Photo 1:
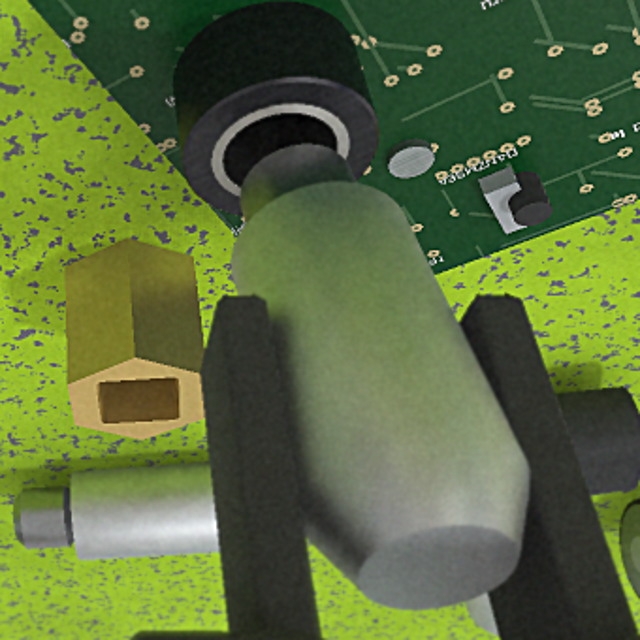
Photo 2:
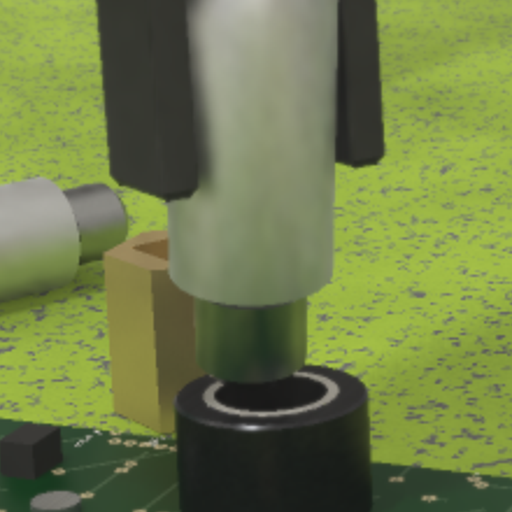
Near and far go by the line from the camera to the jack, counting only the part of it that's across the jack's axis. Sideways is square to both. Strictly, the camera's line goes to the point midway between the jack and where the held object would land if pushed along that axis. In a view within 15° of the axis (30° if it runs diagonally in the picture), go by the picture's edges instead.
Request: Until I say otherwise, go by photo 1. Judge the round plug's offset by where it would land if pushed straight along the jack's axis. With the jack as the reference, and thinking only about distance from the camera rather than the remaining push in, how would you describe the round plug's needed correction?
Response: Closer to the camera
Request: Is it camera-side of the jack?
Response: No.
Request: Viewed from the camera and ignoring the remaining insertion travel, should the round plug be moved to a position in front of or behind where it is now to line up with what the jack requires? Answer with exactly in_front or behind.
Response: in_front
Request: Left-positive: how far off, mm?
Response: -0.8 mm
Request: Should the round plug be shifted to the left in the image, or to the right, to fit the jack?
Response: It should be shifted to the left.
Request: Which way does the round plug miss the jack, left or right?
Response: right
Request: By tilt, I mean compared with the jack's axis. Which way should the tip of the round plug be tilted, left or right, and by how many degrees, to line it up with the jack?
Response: Right, 4.9 degrees
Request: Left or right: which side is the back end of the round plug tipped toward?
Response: Right
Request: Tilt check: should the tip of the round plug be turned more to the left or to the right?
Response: right
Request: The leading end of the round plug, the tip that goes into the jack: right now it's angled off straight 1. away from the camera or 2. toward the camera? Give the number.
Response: 1
